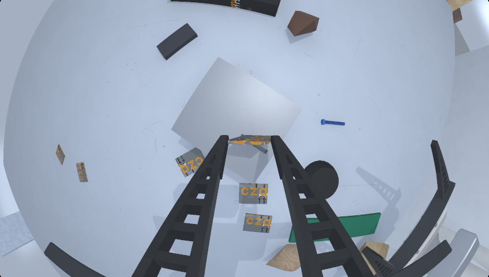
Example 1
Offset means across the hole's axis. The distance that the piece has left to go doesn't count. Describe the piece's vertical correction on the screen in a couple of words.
Move it down

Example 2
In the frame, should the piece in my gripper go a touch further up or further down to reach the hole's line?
down

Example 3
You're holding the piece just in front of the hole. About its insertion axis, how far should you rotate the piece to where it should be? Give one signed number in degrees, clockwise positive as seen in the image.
+32.7°

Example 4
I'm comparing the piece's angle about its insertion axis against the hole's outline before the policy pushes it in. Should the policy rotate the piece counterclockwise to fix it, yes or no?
No.

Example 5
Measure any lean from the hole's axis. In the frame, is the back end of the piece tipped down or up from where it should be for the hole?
down

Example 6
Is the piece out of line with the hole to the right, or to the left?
right

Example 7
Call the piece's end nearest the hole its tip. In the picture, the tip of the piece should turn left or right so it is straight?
left

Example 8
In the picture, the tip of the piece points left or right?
right
